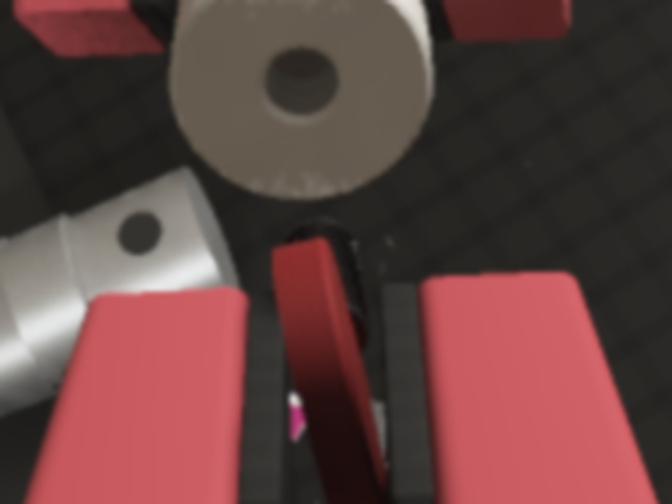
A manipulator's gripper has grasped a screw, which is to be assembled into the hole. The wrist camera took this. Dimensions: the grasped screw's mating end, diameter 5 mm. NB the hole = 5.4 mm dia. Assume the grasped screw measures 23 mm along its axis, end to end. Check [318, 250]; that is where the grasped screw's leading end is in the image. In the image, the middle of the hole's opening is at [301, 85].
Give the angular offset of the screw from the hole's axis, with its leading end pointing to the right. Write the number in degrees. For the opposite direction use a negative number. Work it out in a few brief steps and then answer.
Leading end at [318, 250]
20 mm back along its center line: [340, 433]
If it were straight, that would be at [319, 434]
The difference has a component of 21.1 px to the right
At about 18.32 px/mm, that's 21.1 / 18.32 = 1.2 mm
Its rear end leans asin(1.2 / 20) = 3° that way, so its leading end points to the left
Answer: -3
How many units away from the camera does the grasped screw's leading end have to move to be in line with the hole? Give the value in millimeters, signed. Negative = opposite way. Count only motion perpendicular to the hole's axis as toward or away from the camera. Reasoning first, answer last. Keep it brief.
Leading end at [318, 250], hole at [301, 85]
Gap along the axis ≈ 21.2 mm
Pushed straight in, it lands at [317, 104]
Its miss has a component of 19.6 px further from the camera
Scale that way ≈ 12.47 px/mm
Offset = 19.6 / 12.47 = 1.6 mm
Answer: -1.6
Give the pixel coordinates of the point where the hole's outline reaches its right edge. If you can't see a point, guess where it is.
[339, 85]
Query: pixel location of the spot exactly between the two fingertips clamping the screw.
[336, 392]
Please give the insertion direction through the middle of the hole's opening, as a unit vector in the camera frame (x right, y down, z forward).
[-0.04, -0.37, 0.93]
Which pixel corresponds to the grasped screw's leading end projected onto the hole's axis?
[300, 228]
